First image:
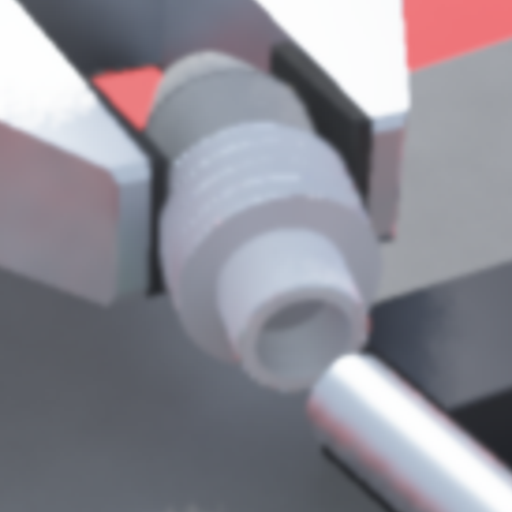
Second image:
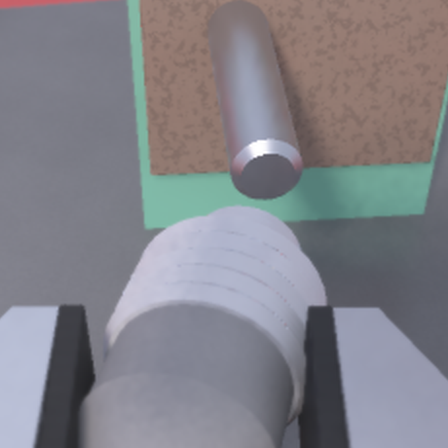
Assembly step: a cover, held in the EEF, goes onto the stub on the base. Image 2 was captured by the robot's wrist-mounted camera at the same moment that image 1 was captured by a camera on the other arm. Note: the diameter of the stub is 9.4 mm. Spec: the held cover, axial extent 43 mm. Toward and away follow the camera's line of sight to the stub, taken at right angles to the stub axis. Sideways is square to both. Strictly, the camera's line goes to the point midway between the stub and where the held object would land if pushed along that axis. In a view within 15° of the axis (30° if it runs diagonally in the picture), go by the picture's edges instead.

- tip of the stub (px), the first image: [340, 392]
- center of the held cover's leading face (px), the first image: [303, 339]
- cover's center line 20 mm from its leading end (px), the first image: [254, 220]
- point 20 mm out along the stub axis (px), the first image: [228, 295]
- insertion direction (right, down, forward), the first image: [0.58, 0.57, -0.59]
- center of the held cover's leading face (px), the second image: [246, 254]
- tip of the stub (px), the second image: [267, 176]
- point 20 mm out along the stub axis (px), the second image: [290, 284]
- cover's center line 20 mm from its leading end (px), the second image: [207, 361]
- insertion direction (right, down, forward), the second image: [-0.12, -0.76, 0.64]
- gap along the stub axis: 0.012 m
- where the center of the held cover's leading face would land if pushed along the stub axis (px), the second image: [235, 191]
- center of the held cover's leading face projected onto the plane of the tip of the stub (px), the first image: [372, 399]
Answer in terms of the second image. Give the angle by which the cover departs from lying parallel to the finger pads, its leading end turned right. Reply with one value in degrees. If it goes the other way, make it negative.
+13
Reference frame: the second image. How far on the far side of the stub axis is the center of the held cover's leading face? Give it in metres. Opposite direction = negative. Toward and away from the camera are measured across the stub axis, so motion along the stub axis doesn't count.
+0.001
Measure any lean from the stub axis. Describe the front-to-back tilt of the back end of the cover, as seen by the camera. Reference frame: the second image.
Leaning toward the camera
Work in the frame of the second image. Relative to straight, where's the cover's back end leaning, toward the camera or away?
It's leaning toward the camera.
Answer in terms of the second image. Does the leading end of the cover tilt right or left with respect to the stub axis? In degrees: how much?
17° right
